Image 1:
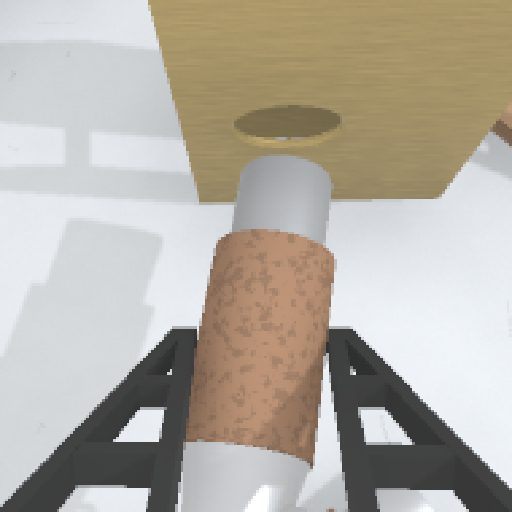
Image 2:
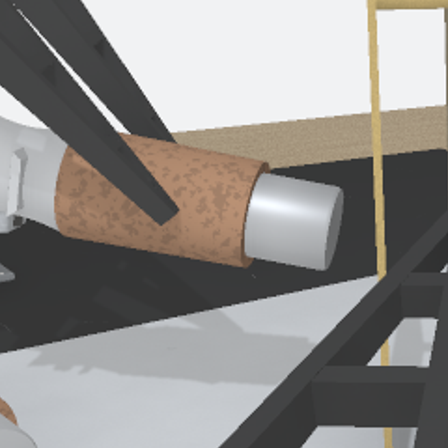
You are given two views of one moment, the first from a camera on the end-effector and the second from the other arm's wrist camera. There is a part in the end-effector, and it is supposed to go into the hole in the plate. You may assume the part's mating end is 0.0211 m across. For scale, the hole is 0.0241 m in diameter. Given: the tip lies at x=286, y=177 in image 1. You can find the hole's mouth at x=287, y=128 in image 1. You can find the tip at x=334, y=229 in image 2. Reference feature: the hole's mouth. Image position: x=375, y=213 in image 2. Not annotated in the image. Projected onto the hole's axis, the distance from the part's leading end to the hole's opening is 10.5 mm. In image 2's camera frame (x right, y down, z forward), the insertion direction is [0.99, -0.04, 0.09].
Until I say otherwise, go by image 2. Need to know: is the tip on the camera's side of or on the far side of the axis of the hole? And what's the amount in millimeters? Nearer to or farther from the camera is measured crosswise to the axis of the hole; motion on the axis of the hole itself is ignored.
far side, 1.2 mm
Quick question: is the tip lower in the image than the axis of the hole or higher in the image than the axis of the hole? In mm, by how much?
lower, 3.5 mm
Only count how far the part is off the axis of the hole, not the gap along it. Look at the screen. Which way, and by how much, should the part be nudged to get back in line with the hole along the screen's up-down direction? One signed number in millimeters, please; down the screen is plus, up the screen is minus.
-3.5 mm
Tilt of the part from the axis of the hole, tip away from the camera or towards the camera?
towards
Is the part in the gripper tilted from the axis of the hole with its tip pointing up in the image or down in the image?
down
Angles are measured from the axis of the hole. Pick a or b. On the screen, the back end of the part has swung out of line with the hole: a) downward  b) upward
b
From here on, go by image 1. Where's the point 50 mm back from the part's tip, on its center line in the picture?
x=255, y=387
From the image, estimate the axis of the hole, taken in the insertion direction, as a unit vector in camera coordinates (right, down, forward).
[0.00, -0.99, 0.13]
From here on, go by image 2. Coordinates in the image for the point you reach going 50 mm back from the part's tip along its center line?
x=136, y=192
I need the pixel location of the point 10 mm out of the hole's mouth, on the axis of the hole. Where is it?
x=335, y=215
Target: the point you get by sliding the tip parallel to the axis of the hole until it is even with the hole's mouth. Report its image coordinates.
x=376, y=227
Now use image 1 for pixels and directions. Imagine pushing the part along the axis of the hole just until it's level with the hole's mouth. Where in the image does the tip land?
x=286, y=134
